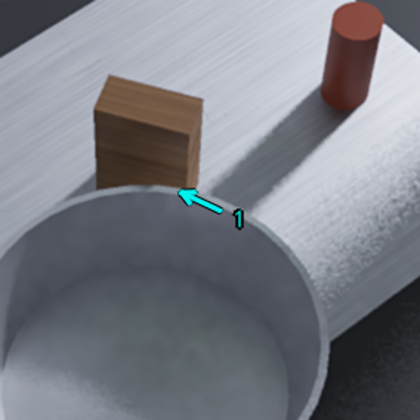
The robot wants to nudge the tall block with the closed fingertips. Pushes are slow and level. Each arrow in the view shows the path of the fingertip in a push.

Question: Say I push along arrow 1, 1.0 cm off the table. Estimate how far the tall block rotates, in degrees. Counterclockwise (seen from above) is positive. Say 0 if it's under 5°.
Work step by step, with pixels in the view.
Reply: The push goes from (220, 210) to (181, 192).
In the view, it goes mostly left.
The center of mass is at (147, 147). Projected to the push's height, it's at (147, 176).
The push's line passes through the center of mass.
Pushing left, through the center of mass, slides it with almost no turn.
Answer: 0
